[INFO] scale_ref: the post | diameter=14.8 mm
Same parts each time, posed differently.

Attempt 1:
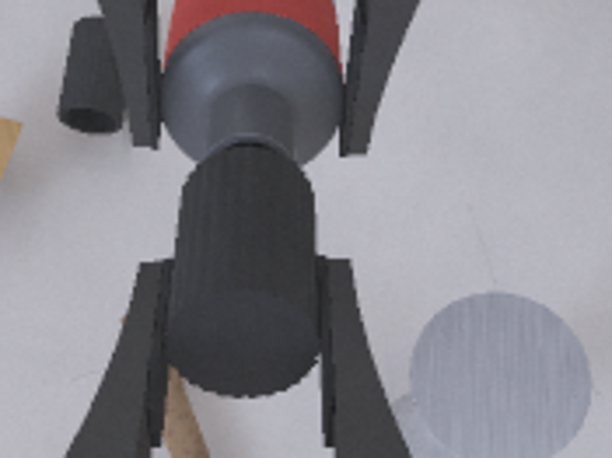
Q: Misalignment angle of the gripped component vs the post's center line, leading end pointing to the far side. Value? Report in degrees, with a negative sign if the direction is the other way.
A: 0
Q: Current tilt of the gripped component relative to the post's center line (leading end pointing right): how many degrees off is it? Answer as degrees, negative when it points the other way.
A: 0
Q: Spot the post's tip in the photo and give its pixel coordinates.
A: (248, 172)
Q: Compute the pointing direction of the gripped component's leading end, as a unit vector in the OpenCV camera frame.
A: [0.04, -0.68, 0.73]

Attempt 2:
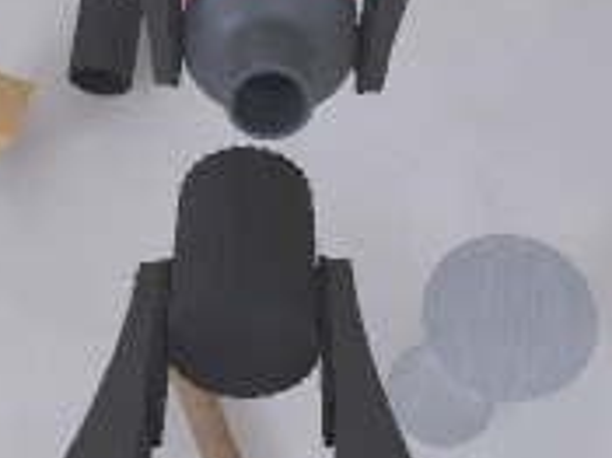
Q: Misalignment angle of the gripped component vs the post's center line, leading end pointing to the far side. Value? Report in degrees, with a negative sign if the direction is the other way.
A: -1
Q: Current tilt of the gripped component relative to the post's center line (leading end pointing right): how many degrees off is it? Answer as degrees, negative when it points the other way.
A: 0
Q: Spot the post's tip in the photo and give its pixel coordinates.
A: (269, 104)
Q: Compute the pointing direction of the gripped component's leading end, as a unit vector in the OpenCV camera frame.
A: [0.02, -0.70, 0.72]

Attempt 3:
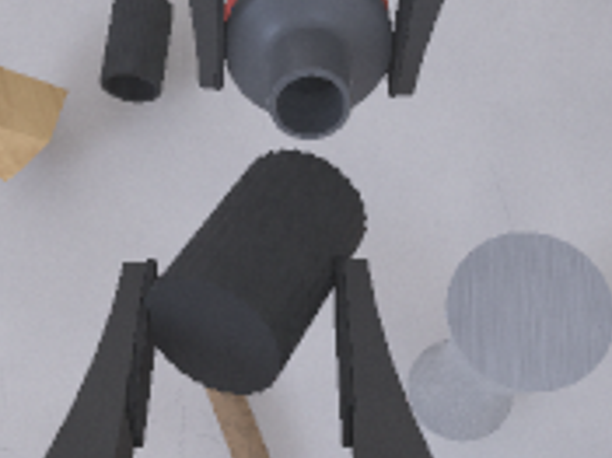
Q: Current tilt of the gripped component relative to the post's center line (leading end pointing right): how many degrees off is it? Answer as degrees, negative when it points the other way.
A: 24
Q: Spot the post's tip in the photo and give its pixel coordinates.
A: (310, 106)
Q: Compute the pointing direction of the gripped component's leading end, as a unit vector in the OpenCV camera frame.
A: [0.45, -0.62, 0.65]

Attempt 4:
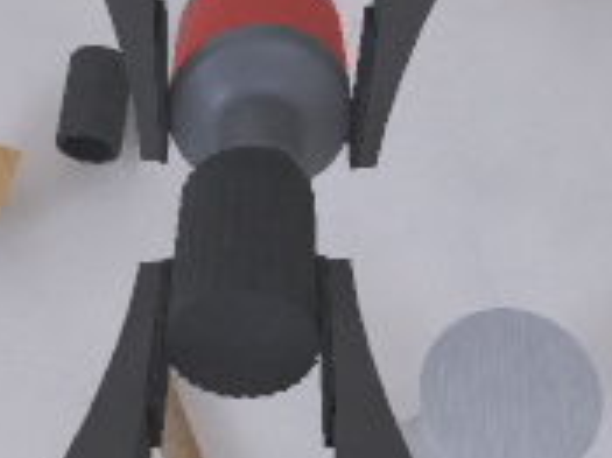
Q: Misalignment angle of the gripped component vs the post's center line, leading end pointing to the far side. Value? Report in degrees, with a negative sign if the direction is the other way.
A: -3
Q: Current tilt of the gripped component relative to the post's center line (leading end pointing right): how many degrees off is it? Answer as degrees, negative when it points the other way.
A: 1
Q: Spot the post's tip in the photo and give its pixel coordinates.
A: (260, 182)
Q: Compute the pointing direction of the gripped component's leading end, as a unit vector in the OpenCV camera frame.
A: [0.04, -0.68, 0.73]

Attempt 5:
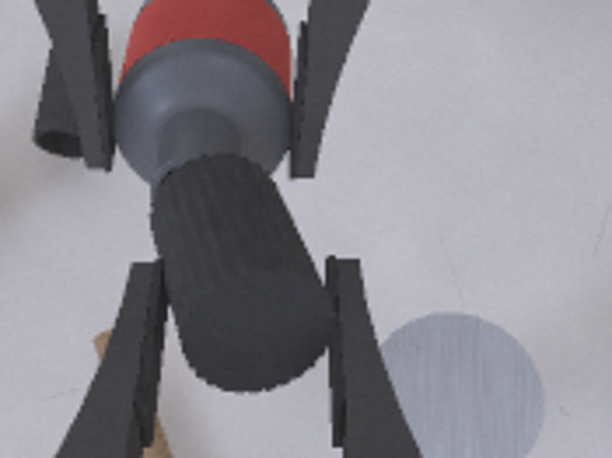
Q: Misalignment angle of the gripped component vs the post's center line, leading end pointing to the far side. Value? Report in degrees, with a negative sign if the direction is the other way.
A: 7
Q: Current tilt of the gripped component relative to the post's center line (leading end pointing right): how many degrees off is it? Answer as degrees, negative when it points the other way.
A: -13
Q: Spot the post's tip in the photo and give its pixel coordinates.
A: (194, 194)
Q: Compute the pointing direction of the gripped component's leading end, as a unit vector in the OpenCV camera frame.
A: [-0.19, -0.58, 0.79]

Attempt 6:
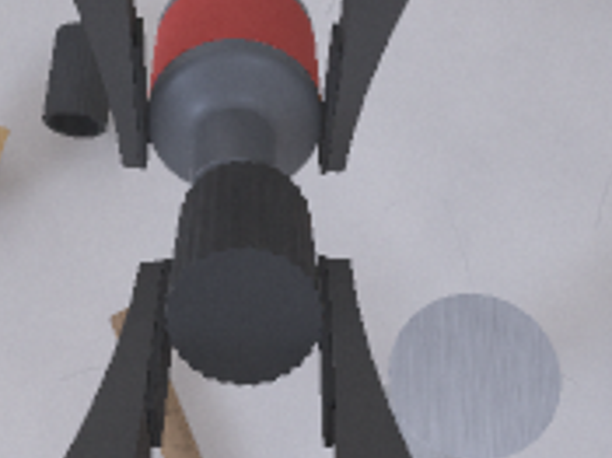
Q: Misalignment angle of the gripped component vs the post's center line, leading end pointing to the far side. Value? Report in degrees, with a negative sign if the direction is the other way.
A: 17
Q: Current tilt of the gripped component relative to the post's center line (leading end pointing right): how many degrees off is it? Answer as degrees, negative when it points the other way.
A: 0
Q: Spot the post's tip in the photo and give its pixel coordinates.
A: (233, 193)
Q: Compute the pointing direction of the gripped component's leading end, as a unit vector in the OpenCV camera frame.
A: [0.02, -0.46, 0.89]

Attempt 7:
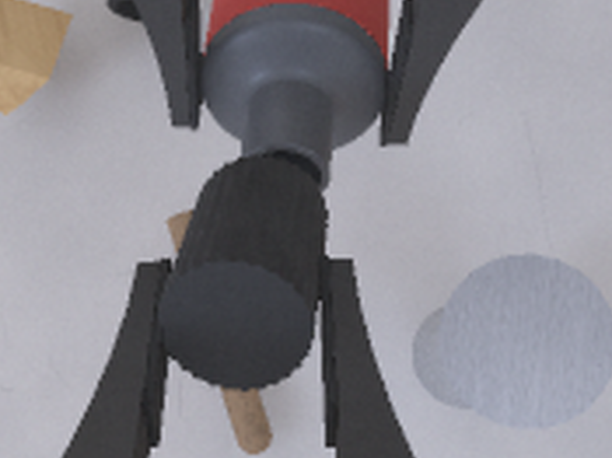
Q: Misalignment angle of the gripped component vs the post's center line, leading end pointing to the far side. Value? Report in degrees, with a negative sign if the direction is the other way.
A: 22
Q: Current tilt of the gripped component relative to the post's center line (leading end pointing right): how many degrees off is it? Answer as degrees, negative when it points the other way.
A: 3
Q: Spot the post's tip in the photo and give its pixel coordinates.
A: (284, 176)
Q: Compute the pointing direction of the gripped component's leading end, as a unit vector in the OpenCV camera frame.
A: [0.15, -0.54, 0.83]

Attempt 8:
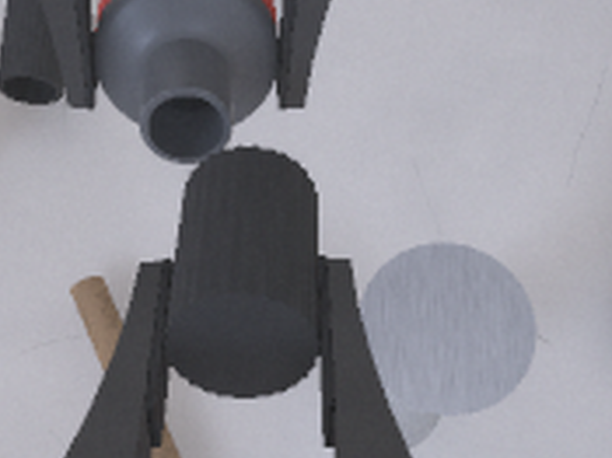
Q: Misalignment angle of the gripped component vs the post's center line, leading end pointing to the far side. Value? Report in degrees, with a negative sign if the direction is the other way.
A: 0
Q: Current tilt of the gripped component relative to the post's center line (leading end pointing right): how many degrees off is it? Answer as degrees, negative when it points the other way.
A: 4
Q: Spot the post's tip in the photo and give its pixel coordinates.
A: (186, 127)
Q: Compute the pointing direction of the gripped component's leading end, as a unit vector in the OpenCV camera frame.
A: [0.06, -0.70, 0.72]
